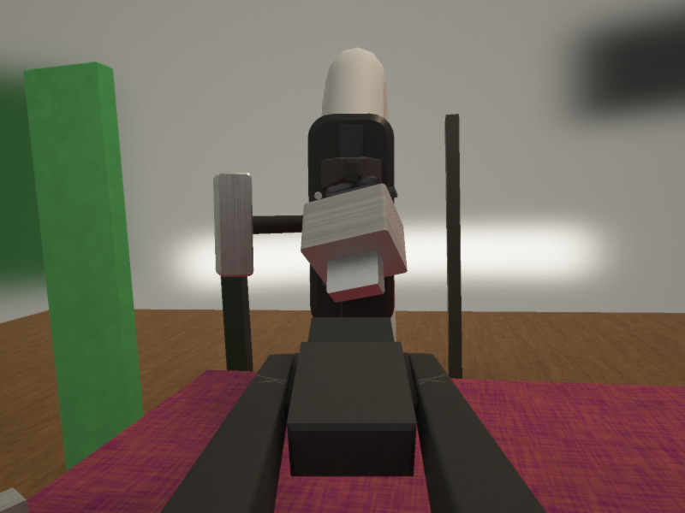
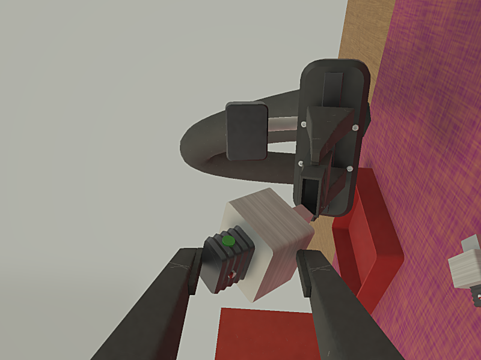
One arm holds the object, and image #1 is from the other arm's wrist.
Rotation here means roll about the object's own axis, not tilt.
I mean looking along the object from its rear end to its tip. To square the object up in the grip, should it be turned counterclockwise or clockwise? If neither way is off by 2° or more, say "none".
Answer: Counterclockwise
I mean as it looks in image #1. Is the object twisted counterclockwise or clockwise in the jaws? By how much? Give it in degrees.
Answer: Counterclockwise, 20°
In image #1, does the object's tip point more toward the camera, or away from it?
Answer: Toward
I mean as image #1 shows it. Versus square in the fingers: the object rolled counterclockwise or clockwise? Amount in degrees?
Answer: Counterclockwise, 20°
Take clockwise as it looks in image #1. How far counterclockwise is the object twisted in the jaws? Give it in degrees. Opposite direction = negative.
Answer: 20
